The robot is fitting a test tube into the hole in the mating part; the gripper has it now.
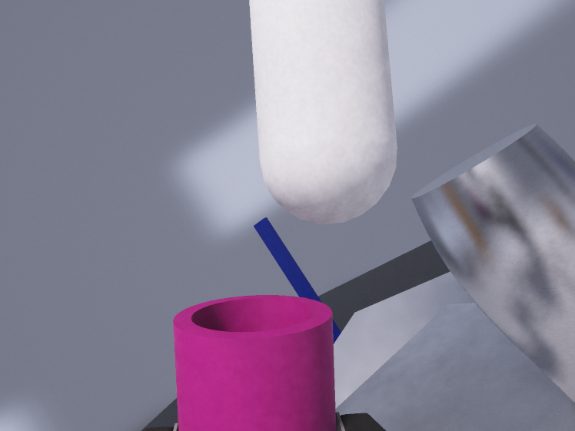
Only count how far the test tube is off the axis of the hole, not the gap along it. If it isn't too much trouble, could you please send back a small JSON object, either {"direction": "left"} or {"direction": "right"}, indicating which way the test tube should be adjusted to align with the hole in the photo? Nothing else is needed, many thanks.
{"direction": "left"}
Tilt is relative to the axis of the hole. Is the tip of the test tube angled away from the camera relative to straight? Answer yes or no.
no
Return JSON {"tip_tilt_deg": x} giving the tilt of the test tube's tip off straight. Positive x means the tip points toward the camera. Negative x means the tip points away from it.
{"tip_tilt_deg": 5}
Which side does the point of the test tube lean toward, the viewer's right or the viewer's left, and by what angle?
The viewer's right, 2°
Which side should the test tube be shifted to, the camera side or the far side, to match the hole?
The far side, 12 mm.
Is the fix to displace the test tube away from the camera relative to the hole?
Yes
